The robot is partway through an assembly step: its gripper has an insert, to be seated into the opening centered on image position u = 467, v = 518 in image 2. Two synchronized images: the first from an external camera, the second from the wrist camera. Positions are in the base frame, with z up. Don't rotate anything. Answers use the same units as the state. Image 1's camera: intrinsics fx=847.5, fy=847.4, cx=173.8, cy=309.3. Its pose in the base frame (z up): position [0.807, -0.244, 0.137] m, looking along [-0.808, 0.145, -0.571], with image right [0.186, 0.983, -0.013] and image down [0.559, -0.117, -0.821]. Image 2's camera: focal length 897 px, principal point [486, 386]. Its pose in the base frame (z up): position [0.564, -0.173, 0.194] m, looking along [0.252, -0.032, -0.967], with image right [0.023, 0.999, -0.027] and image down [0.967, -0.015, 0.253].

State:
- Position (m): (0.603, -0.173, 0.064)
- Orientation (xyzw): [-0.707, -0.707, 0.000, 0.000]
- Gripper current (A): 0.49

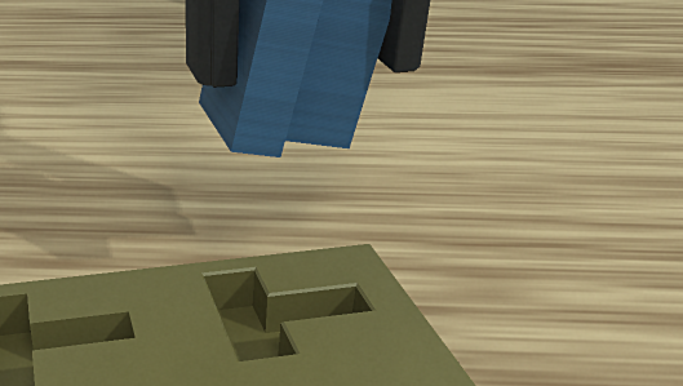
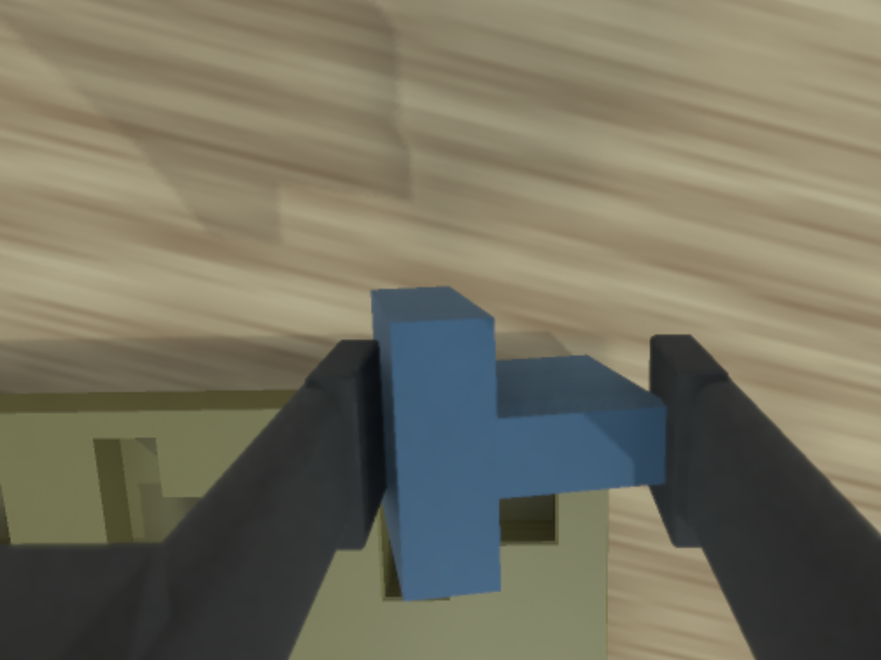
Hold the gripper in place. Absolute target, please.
(0.603, -0.173, 0.064)
